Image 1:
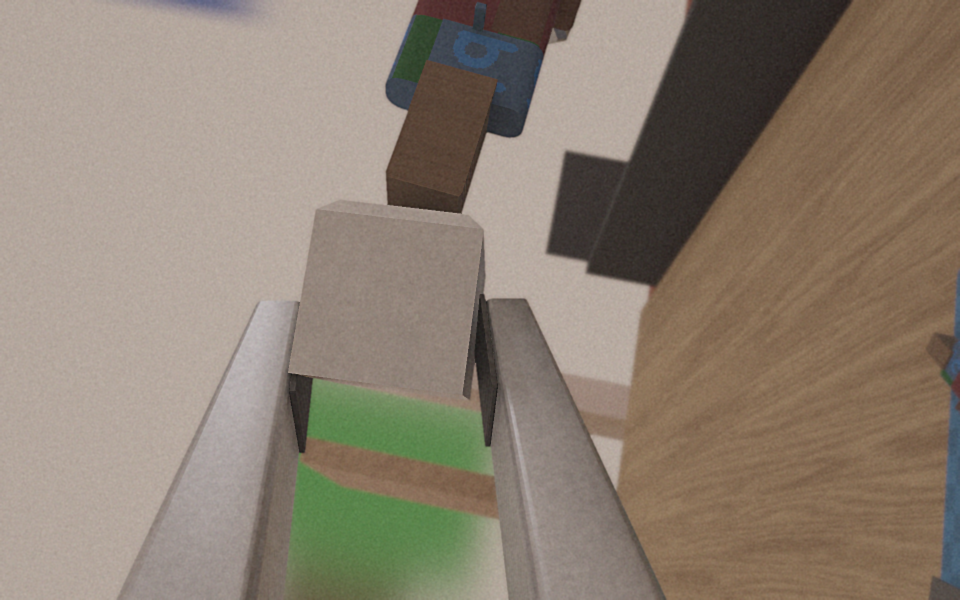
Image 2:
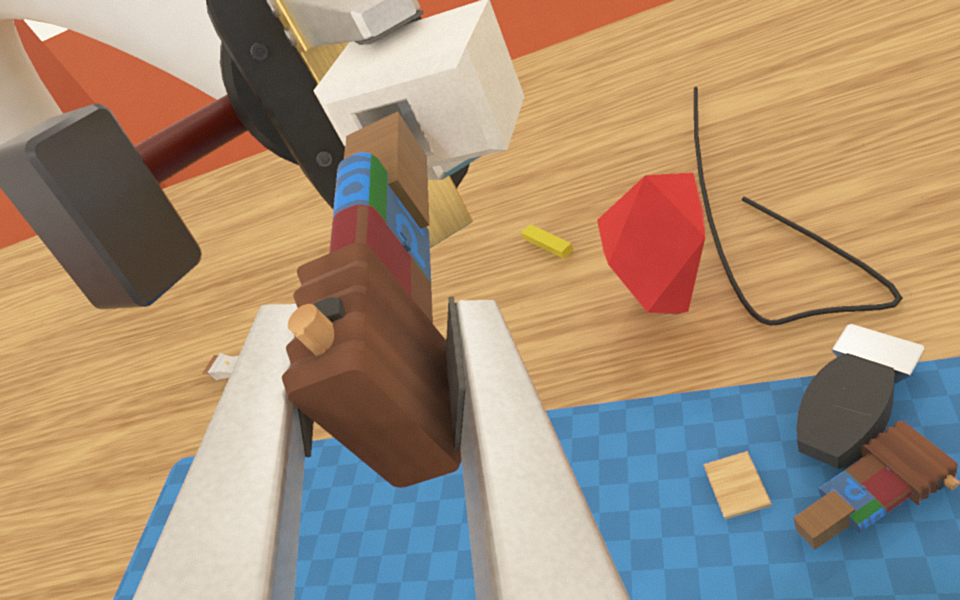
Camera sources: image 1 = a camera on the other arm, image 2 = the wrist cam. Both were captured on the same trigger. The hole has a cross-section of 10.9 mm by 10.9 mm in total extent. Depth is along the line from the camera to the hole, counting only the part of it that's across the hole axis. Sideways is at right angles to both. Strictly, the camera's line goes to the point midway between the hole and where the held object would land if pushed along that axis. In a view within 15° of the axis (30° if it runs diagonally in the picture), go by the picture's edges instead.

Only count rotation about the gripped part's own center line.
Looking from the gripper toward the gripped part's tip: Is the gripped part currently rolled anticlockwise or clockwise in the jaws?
anticlockwise
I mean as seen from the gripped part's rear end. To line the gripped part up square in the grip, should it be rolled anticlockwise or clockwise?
clockwise
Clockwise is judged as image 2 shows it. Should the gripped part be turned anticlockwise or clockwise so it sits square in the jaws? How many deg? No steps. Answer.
clockwise, 30°
